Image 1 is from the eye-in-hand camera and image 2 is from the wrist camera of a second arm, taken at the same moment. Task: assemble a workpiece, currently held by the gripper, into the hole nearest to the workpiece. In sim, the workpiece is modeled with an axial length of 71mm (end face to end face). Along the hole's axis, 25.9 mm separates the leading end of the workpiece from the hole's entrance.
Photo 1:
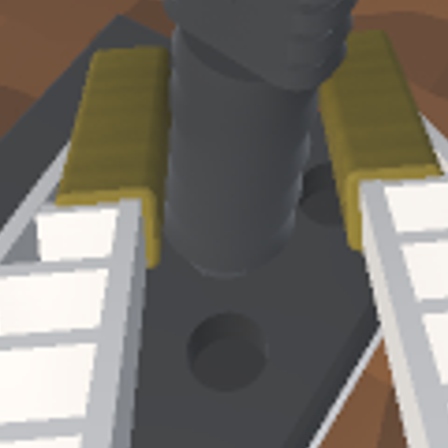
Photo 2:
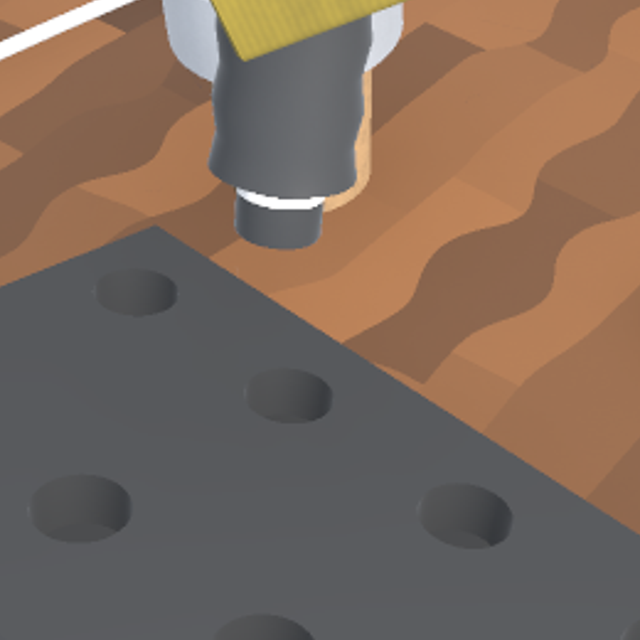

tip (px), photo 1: (223, 244)
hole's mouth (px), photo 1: (227, 351)
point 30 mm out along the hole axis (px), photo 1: (216, 252)
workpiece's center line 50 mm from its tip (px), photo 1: (255, 16)
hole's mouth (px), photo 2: (289, 395)
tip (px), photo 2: (277, 232)
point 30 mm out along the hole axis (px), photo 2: (305, 212)
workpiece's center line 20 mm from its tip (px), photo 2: (290, 82)
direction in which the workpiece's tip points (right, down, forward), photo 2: [-0.14, 0.83, 0.55]
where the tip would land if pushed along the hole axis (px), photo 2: (265, 388)
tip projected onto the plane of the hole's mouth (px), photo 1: (231, 329)
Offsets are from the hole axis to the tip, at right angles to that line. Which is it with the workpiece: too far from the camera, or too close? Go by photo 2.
Too far from the camera, 1.2 mm.
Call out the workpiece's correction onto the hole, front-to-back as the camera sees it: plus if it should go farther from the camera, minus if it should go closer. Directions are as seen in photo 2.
-1.2 mm
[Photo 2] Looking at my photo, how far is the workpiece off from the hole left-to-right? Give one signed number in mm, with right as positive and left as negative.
-3.5 mm
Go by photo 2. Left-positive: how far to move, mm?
-3.5 mm
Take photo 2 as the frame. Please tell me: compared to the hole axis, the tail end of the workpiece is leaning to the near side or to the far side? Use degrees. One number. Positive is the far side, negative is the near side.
7.4
